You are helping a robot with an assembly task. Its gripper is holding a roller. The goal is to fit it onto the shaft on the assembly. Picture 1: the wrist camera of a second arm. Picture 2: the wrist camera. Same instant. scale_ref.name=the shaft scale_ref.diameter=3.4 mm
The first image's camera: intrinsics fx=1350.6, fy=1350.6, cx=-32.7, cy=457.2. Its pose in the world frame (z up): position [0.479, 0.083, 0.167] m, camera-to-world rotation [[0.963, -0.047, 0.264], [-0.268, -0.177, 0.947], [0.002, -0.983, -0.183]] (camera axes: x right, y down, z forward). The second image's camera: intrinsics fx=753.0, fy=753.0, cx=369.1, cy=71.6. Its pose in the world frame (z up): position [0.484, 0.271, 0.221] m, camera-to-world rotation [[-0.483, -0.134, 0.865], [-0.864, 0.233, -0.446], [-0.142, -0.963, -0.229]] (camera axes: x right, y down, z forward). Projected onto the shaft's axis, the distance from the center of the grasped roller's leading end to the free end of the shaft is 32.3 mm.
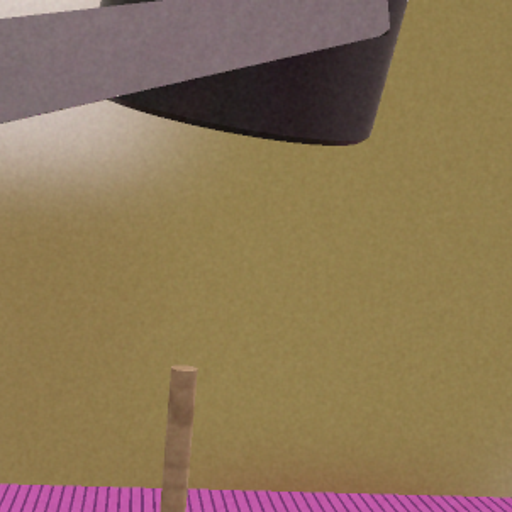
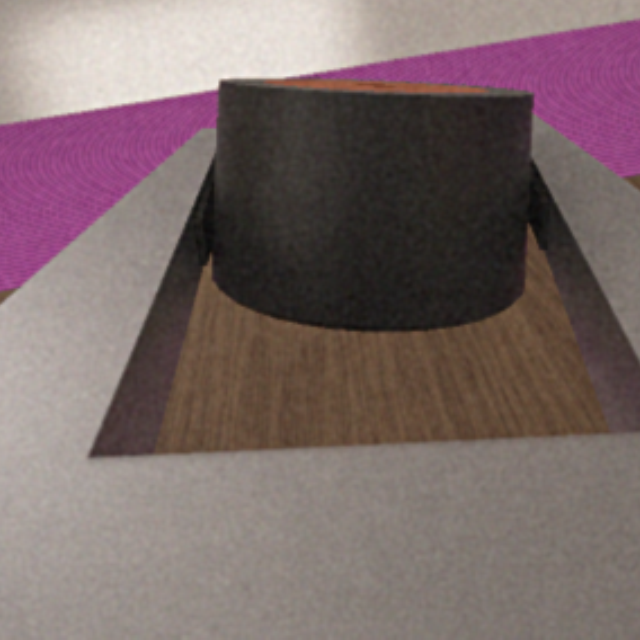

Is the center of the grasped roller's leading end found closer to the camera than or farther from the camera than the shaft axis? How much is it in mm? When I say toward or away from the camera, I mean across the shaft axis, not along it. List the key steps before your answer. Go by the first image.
The first image: leading end at (225, 111), shaft at (184, 368)
The second image: leading end at (367, 278), shaft at (380, 542)
Let g be the gap along the axis, d the offset away from the first image's camera, and s the offset to the right in the first image
s ≈ 2.4 mm
In the first image it looks 31.5 mm out along the axis: 0.98 g + 0.22 d = 31.5
In the second image it looks 0.0 mm across the axis (right is positive): -1.0 d - 0.04 s = 0.0
Solving: g = 32.2 mm, d = -0.1 mm
Final answer: Closer, 0.1 mm

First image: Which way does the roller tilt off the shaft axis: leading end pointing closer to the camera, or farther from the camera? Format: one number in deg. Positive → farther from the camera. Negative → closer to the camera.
5

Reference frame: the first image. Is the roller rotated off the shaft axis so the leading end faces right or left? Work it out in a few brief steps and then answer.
Leading end at (225, 111)
10 mm back along its center line: (244, 27)
If it were straight, that would be at (232, 26)
The difference has a component of 12.6 px right
At about 8.48 px/mm, that's 12.6 / 8.48 = 1.5 mm
Its back end leans asin(1.5 / 10) = 9° that way, so its leading end points left
Final answer: Left
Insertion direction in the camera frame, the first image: [-0.03, 0.96, 0.29]
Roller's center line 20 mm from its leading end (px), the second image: (375, 102)
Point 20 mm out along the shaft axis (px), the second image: (373, 389)
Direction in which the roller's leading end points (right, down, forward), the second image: [-0.04, 1.00, 0.02]
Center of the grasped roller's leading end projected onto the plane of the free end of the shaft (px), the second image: (379, 526)
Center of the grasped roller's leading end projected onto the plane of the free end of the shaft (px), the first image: (203, 369)
